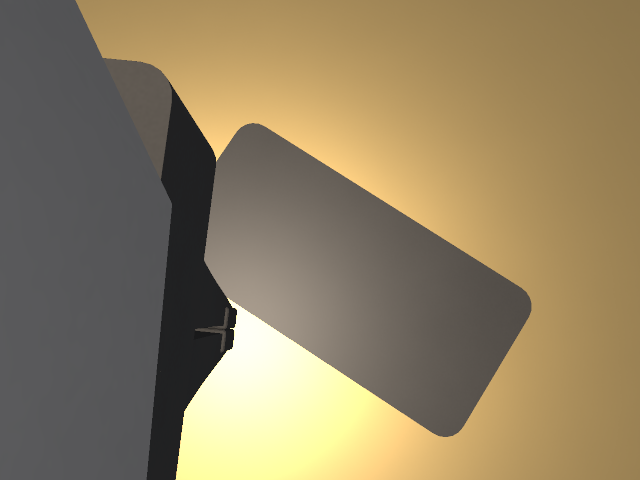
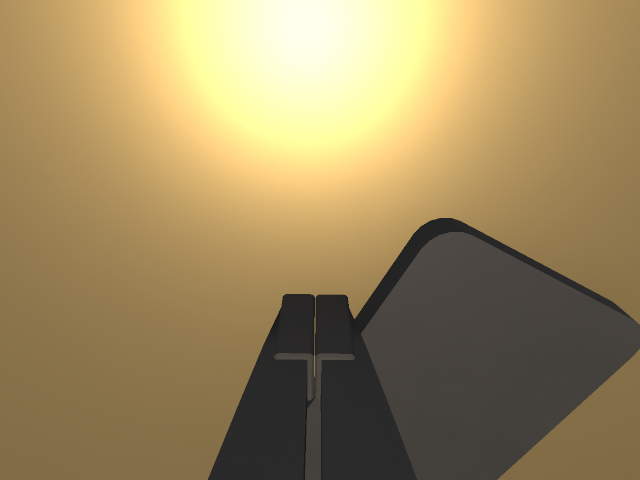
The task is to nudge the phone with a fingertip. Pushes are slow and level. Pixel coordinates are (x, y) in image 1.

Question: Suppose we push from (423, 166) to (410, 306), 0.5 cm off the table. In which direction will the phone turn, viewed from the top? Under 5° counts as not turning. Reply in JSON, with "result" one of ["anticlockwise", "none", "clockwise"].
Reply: {"result": "clockwise"}
